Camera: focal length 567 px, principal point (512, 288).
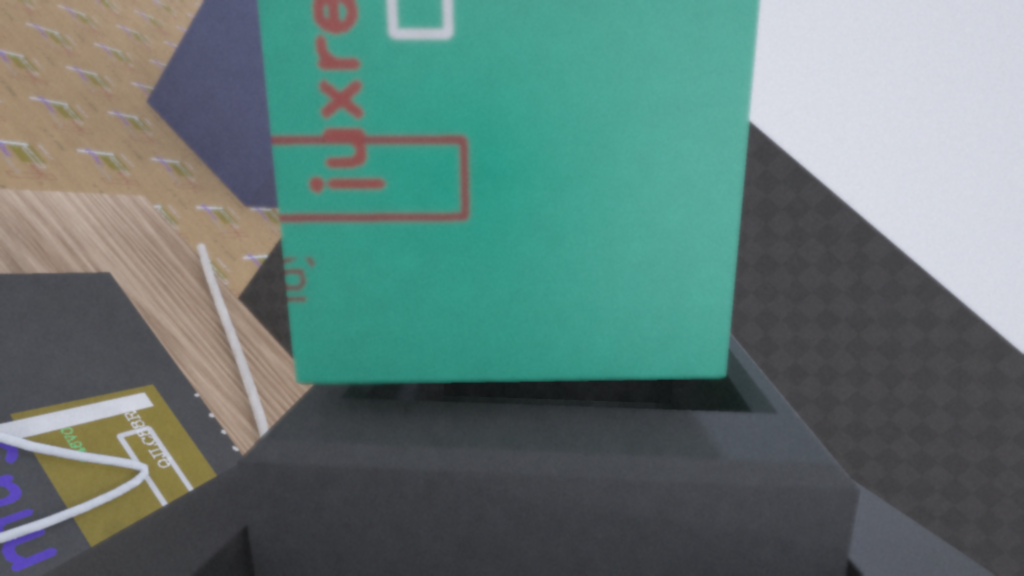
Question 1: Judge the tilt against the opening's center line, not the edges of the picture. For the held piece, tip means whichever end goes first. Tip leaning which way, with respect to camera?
Toward the camera.
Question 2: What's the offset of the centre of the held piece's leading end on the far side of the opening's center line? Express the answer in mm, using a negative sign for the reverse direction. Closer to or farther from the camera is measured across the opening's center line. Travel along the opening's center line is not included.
-7.0
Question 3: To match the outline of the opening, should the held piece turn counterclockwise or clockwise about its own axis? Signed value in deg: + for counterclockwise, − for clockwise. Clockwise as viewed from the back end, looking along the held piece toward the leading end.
-7
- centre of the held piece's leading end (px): (508, 320)
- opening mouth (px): (555, 331)
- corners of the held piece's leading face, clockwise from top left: (380, 285), (628, 282), (725, 379), (296, 386)
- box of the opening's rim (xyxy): [358, 289, 758, 406]
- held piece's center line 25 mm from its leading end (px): (507, 179)
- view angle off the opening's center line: 70 degrees
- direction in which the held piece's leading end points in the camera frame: [0.00, 0.97, 0.24]
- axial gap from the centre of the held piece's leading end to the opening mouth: 4.7 mm
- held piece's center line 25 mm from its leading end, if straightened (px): (506, 179)
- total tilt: 2 degrees
